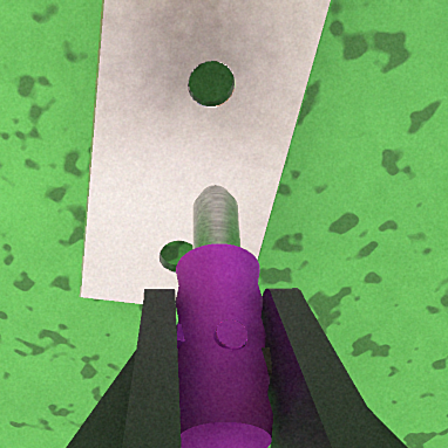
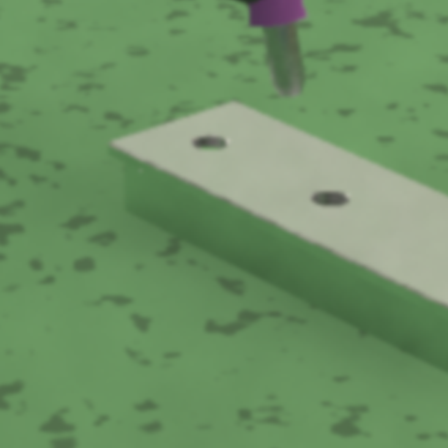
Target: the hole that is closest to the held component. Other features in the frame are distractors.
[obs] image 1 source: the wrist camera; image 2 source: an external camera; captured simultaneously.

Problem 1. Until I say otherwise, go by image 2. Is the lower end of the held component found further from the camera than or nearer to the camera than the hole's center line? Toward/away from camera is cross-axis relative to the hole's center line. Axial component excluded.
further
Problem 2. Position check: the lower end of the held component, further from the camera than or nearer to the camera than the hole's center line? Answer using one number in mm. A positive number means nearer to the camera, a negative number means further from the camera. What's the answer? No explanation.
-6.8
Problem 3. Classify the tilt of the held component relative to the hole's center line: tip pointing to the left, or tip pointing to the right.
right
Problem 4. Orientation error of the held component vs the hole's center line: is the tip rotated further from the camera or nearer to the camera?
nearer
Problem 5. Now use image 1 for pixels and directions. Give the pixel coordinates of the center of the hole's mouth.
(211, 84)
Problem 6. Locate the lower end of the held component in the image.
(214, 194)
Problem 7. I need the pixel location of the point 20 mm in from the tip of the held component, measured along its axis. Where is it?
(218, 296)
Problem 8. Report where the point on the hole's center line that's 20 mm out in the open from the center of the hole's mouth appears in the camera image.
(219, 129)
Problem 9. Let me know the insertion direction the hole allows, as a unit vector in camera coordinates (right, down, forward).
[0.00, -0.59, 0.81]
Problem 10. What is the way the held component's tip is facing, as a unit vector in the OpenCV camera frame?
[0.02, -0.79, 0.61]
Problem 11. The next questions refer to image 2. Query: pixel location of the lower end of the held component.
(291, 94)
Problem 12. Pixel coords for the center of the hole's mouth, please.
(330, 198)
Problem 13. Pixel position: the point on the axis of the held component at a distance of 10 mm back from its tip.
(283, 47)
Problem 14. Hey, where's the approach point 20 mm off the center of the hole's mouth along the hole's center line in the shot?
(334, 108)
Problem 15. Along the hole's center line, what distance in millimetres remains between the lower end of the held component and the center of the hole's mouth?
19.8 mm
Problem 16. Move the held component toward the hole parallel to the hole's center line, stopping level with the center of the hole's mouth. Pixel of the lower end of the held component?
(288, 183)
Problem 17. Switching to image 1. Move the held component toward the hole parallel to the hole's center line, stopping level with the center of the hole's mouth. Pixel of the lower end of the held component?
(208, 144)
